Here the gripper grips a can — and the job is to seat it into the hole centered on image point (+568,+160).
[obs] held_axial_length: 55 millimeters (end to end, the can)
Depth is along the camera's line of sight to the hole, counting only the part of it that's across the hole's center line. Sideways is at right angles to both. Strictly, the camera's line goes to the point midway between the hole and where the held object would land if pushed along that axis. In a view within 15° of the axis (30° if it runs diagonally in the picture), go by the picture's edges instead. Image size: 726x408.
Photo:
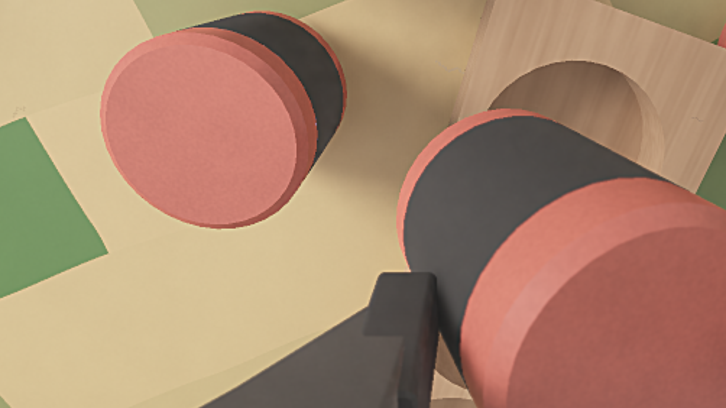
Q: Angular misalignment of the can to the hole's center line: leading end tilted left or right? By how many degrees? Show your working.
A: Leading end at x=497, y=210
50 mm back along its center line: x=628, y=346
If it were straight, that would be at x=524, y=363
The difference has a component of 102.0 px right
At about 8.01 px/mm, that's 102.0 / 8.01 = 12.7 mm
Its tail end leans asin(12.7 / 50) = 15° that way, so its leading end points left
Answer: 15° left
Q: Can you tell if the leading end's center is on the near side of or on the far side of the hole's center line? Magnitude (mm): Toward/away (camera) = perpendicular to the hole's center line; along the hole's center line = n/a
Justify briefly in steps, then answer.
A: Leading end at x=497, y=210, hole at x=568, y=160
Gap along the axis ≈ 39.0 mm
Pushed straight in, it lands at x=486, y=152
Its miss has a component of 37.2 px to the near side
Scale that way ≈ 3.7 px/mm
Offset = 37.2 / 3.7 = 10.1 mm
Answer: 10.1 mm to the near side
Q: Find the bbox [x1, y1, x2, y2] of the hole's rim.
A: [472, 60, 664, 246]
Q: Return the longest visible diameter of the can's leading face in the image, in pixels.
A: 187
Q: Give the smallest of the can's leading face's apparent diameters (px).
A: 163
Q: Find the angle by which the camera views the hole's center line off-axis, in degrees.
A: 20
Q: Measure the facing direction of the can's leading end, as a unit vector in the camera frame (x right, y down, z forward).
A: [-0.32, -0.39, 0.86]
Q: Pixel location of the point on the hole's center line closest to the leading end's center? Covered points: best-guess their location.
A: x=602, y=219
